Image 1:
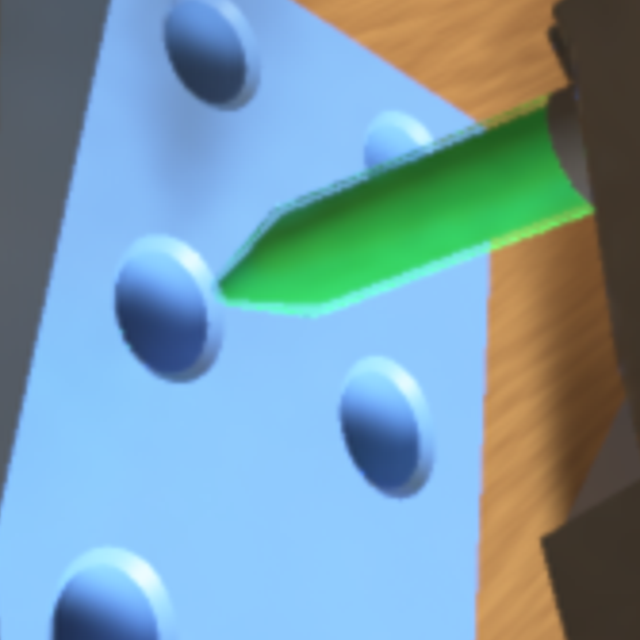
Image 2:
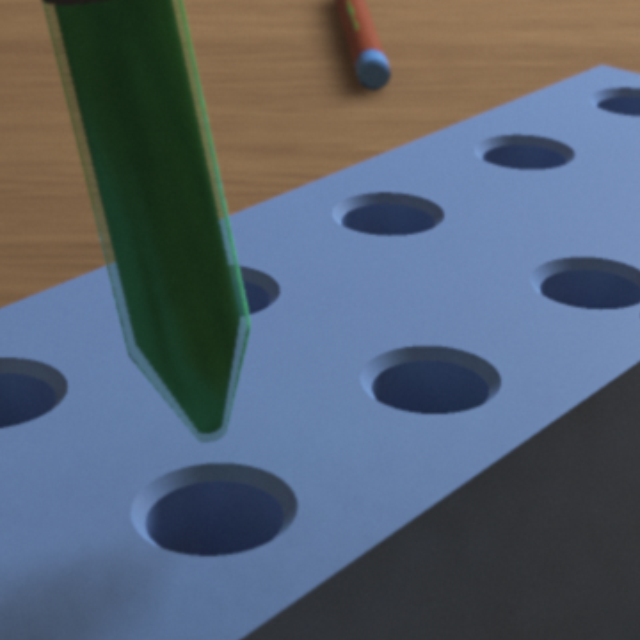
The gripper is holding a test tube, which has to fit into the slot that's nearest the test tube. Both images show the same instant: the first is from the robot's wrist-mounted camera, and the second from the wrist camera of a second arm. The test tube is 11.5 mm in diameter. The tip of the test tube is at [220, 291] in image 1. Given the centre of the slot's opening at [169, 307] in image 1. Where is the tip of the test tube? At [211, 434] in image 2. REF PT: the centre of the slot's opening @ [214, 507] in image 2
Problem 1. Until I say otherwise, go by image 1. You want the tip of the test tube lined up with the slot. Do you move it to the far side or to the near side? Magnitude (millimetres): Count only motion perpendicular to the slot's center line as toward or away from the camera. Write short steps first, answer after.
Image 1: tip at [220, 291], slot at [169, 307]
Image 2: tip at [211, 434], slot at [214, 507]
Let g be the gap along the axis, d the offset away from image 1's camera, and s the offset downward in image 1
s ≈ 0.4 mm
In image 1 it looks 5.5 mm out along the axis: 0.69 g + 0.72 d = 5.5
In image 2 it looks -0.2 mm across the axis (right is positive): -0.99 d + 0.11 s = -0.2
Solving: g = 7.7 mm, d = 0.2 mm
So: 0.2 mm to the near side
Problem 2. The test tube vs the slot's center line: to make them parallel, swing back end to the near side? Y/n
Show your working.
If it were straight, the test tube would be seen about 45° from end-on
It's seen about 56° from end-on
Its back end leans 56 - 45 = 11° to the far side, so its tip points to the near side
So: Yes
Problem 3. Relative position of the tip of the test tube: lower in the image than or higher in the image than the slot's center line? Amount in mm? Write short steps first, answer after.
Tip at [220, 291], slot at [169, 307]
Gap along the axis ≈ 7.7 mm
Pushed straight in, it lands at [172, 310]
Its miss has a component of 4.0 px toward the bottom of the picture
Scale that way ≈ 9.69 px/mm
Offset = 4.0 / 9.69 = 0.4 mm
So: 0.4 mm lower
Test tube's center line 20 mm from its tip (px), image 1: [375, 229]
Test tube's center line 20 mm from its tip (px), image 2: [167, 240]
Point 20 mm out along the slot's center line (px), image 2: [211, 317]
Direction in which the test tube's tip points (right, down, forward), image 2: [0.15, 0.93, 0.33]
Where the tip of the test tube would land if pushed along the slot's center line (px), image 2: [212, 504]
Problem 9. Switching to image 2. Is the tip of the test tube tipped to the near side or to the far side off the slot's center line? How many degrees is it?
2° to the near side
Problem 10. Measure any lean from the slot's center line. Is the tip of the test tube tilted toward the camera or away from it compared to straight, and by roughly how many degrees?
Toward the camera, 2°
